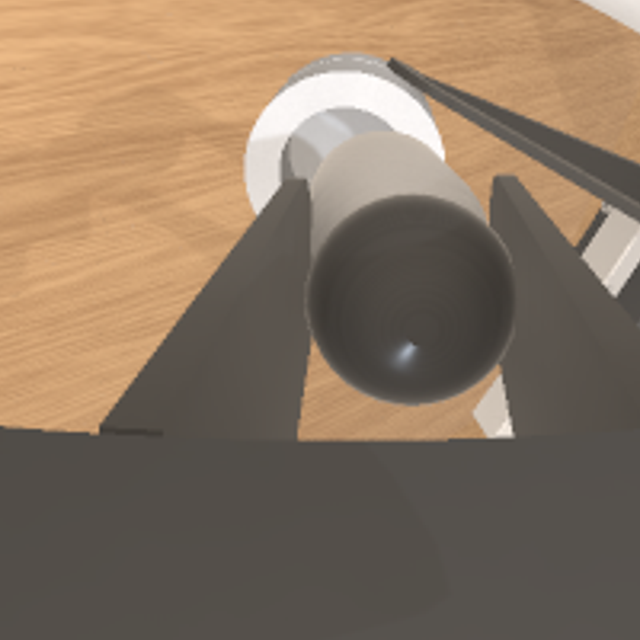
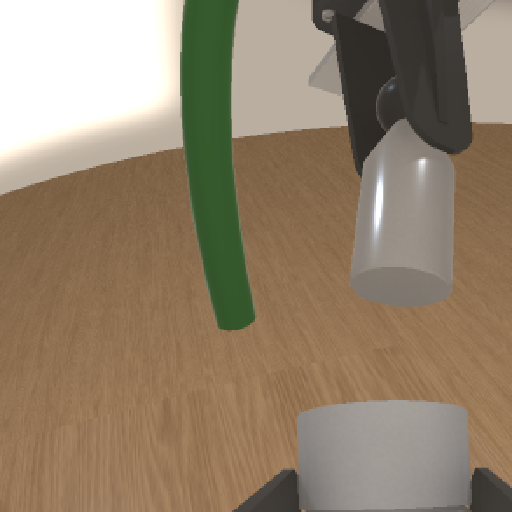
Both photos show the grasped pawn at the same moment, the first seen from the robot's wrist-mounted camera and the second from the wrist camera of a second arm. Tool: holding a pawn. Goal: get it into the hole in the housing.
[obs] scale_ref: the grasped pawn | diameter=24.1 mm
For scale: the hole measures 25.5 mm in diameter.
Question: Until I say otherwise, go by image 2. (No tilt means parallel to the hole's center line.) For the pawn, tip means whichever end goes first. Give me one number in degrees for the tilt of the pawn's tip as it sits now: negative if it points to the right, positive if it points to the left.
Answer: +6°
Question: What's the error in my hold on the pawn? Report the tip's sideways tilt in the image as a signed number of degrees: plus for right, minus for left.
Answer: -6°
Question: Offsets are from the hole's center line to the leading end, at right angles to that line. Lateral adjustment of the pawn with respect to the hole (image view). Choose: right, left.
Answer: Left
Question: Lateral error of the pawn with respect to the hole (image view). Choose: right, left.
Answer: Right
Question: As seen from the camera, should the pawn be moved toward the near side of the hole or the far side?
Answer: far
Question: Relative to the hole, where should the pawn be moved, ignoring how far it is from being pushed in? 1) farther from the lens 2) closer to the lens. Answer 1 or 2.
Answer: 1
